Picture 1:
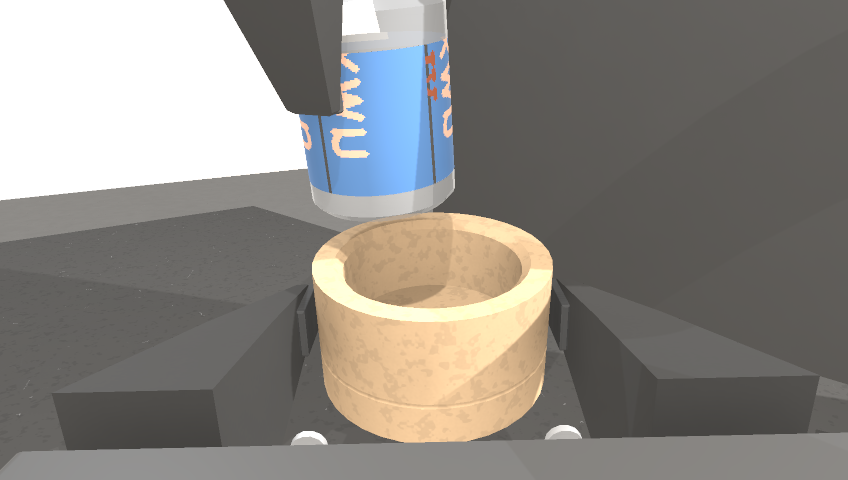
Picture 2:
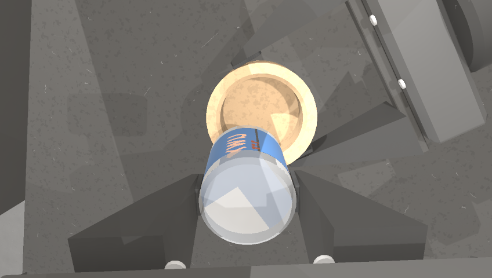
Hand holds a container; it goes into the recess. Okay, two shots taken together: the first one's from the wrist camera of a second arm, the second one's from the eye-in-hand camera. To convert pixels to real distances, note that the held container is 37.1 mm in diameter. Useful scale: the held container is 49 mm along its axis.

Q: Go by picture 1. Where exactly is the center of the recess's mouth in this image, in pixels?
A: (432, 257)
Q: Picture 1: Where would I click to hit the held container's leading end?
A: (385, 196)
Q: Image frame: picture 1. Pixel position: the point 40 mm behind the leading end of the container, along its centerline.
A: (368, 36)
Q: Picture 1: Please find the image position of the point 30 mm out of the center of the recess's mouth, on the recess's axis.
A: (430, 137)
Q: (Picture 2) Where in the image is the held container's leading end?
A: (246, 158)
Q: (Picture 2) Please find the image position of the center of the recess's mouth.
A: (261, 119)
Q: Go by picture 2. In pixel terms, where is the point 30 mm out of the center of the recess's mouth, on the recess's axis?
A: (262, 133)
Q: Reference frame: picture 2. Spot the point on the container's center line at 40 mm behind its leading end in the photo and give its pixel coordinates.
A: (247, 194)
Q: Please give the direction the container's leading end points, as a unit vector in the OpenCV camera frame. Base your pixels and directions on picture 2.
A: [-0.02, -0.30, 0.95]
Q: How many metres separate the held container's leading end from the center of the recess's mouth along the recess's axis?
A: 0.010 m
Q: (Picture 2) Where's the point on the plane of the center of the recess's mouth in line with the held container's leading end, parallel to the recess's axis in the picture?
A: (246, 152)
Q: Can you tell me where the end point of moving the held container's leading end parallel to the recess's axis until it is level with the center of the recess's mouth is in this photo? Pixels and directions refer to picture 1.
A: (386, 231)
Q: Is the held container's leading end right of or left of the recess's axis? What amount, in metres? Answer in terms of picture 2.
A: left, 0.008 m
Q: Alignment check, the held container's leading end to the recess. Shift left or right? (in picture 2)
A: right
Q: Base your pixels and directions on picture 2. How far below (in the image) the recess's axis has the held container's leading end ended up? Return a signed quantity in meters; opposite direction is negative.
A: 0.018
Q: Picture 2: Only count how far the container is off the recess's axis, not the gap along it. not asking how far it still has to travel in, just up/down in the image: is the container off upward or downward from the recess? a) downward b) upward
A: a
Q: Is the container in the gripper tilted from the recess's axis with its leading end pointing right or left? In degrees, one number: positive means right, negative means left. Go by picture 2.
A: -2
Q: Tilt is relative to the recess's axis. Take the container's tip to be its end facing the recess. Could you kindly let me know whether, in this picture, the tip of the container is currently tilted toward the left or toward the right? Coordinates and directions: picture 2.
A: The tip is tilted toward the left.
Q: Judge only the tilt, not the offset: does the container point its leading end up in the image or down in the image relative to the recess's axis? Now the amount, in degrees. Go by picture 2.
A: up, 2°
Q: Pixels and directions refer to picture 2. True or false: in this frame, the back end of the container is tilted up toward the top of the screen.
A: False
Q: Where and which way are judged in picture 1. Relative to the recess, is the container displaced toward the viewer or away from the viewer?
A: Away from the viewer
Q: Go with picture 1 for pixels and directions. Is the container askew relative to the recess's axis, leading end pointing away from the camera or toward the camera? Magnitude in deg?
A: away, 1°
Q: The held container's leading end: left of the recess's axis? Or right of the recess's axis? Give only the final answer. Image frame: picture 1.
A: left
